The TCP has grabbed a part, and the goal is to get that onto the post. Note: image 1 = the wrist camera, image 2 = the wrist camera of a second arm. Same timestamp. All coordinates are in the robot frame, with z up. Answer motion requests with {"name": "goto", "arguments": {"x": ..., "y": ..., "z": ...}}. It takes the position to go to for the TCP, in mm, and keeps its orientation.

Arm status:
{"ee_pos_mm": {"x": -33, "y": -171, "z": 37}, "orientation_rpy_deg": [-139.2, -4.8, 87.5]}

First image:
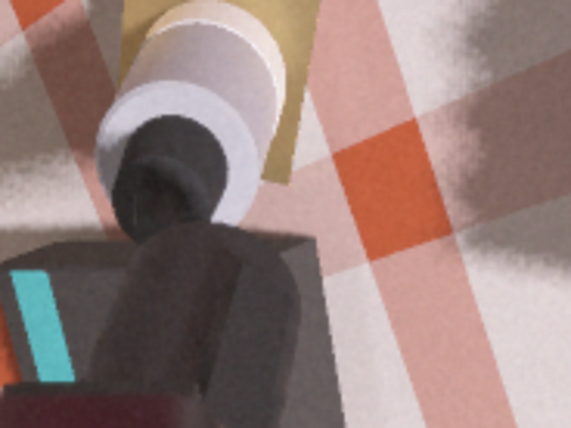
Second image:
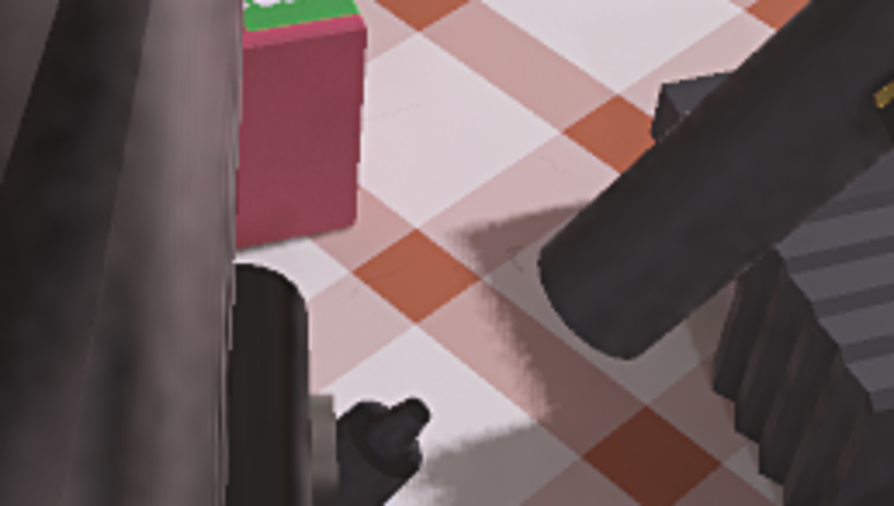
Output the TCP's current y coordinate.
-171 mm
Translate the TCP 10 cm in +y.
{"name": "goto", "arguments": {"x": -33, "y": -71, "z": 37}}
